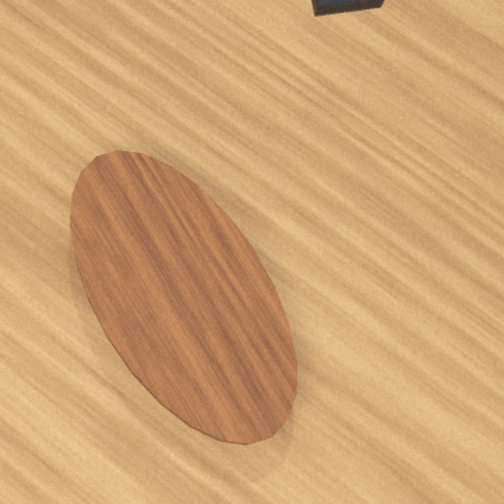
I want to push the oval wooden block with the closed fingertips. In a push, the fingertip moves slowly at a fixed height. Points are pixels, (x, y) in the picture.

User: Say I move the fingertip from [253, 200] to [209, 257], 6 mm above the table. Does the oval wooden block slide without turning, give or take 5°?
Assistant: Yes.
